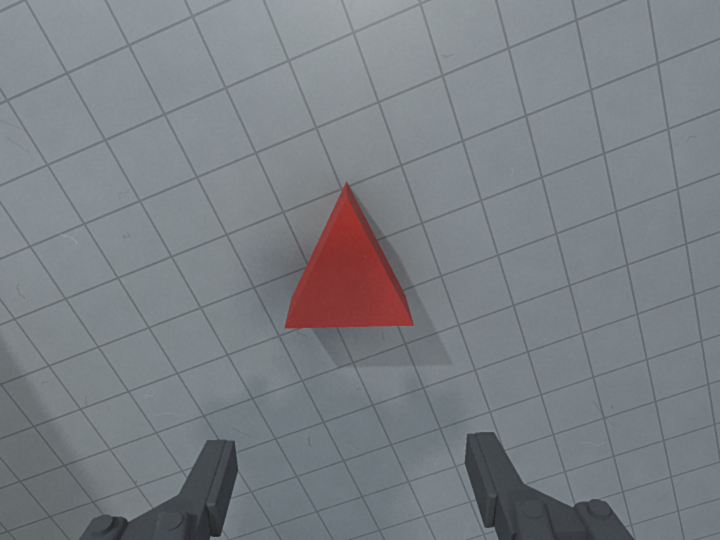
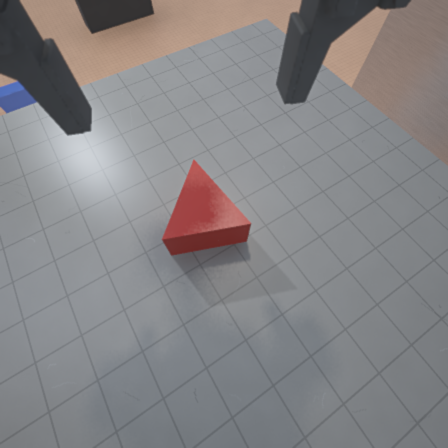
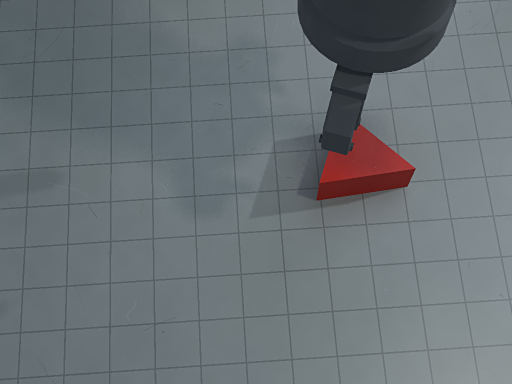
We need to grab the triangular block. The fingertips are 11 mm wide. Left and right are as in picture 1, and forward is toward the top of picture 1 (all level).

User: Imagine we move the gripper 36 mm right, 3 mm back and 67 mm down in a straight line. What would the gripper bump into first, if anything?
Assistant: Nothing
